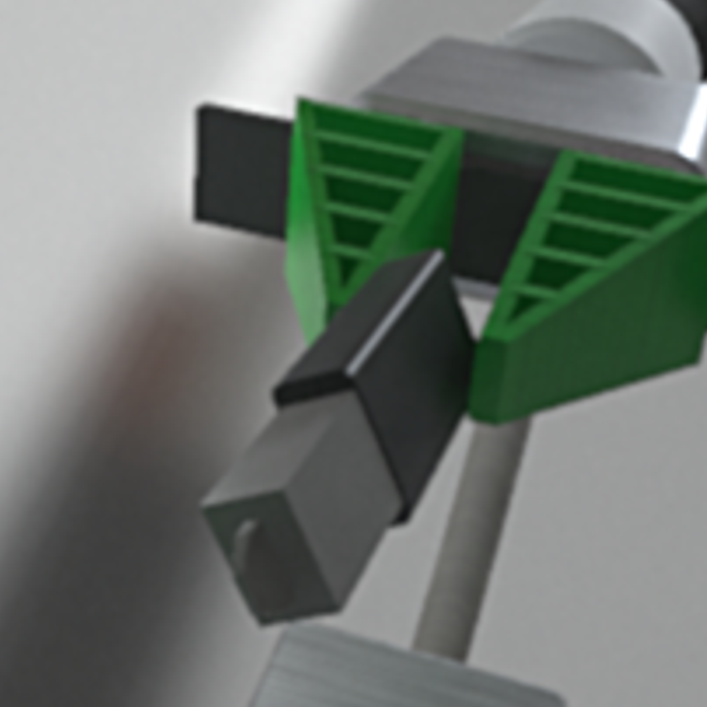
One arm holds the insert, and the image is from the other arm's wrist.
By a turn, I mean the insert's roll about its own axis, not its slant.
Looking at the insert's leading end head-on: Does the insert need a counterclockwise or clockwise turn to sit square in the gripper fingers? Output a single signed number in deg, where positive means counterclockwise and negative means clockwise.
-28
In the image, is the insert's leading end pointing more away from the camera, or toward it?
toward
